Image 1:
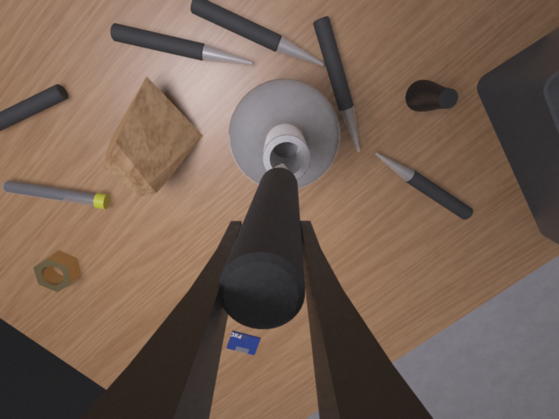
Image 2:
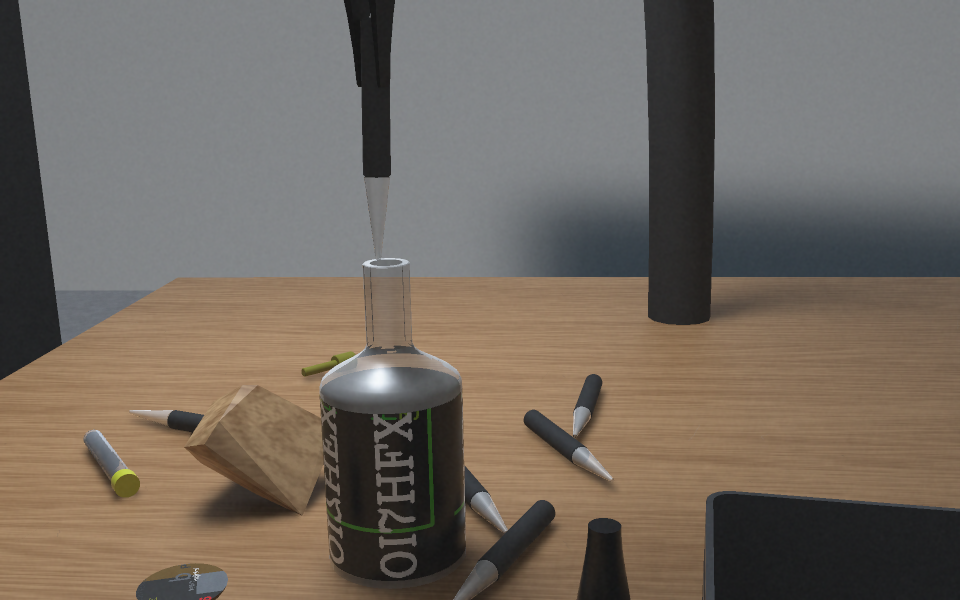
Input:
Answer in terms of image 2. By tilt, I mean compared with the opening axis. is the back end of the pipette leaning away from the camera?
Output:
yes
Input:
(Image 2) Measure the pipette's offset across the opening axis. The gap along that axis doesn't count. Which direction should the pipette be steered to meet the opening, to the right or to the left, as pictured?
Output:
It should be steered to the right.
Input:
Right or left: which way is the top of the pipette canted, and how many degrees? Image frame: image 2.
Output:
Right, 2 degrees
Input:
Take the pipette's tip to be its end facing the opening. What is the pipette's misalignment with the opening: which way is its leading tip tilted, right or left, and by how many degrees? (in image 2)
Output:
Left, 2 degrees
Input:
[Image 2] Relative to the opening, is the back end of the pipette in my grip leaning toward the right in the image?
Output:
Yes
